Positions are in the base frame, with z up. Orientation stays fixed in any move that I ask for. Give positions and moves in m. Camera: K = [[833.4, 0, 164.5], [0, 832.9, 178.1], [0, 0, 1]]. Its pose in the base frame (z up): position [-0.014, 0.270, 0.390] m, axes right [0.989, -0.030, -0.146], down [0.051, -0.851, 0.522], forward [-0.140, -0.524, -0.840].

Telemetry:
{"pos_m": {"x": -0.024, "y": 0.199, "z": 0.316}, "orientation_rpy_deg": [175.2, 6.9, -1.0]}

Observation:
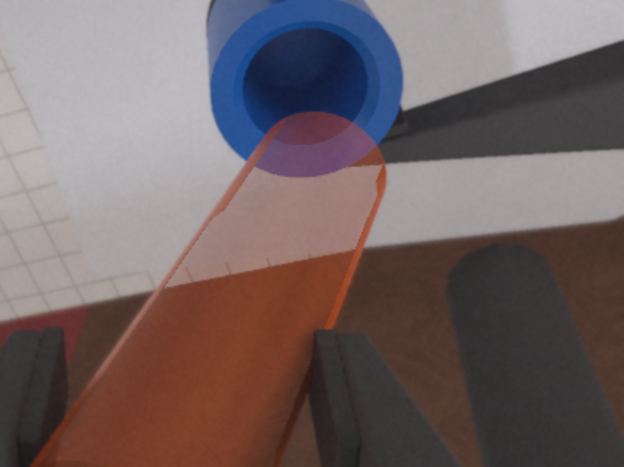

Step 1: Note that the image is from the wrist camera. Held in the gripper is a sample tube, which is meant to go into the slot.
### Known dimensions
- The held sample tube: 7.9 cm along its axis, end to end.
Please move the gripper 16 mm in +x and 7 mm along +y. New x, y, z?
{"x": -0.008, "y": 0.206, "z": 0.316}
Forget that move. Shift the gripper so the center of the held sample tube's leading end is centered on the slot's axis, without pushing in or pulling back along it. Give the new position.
{"x": -0.023, "y": 0.202, "z": 0.316}
